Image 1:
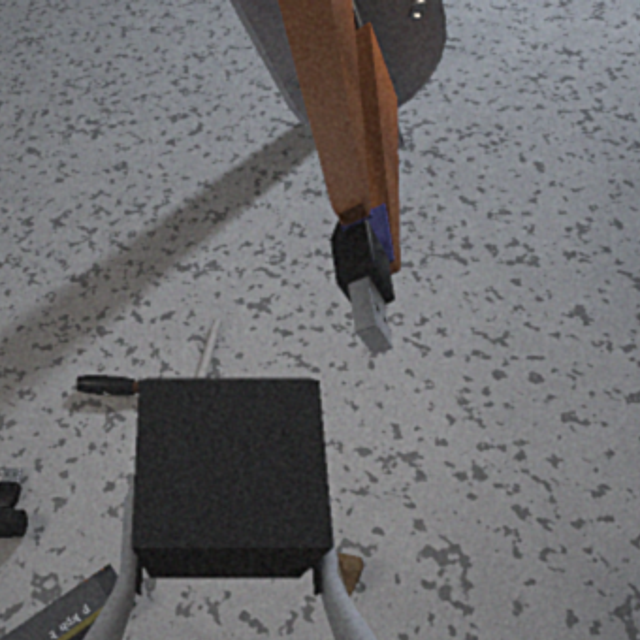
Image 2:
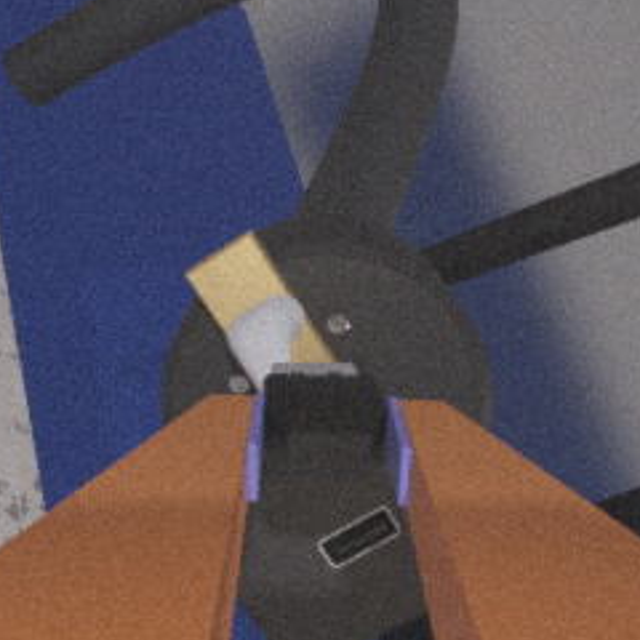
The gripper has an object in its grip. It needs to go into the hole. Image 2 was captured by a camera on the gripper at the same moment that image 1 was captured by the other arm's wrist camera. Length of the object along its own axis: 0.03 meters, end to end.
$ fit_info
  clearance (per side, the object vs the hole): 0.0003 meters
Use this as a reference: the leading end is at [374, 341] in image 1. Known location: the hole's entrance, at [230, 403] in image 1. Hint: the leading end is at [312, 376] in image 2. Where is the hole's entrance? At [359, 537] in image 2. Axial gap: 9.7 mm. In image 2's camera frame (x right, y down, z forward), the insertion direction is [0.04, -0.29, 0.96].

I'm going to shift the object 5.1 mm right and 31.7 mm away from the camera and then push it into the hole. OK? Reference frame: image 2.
No. Swing the object's back end 3.1 degrees left, pivoting on its leading end. Roll it 33.9 degrees counterclockwise, as seen from its back end. Then make that move, and push it straight in.

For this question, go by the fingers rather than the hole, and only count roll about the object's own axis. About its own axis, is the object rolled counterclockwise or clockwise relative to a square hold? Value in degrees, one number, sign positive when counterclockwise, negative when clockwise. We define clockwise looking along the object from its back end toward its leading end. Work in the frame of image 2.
0.0
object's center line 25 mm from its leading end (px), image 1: [358, 245]
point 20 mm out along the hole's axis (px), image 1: [228, 327]
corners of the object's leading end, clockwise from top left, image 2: [272, 361], [353, 362], [352, 391], [271, 390]
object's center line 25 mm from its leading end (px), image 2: [325, 440]
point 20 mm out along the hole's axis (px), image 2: [366, 600]
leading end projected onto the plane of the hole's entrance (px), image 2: [312, 358]
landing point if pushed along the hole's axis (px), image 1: [380, 381]

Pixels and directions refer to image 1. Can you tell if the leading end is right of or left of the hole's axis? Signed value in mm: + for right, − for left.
31.9

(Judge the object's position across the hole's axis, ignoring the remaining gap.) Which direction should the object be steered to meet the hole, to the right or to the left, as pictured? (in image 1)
It should be steered to the left.
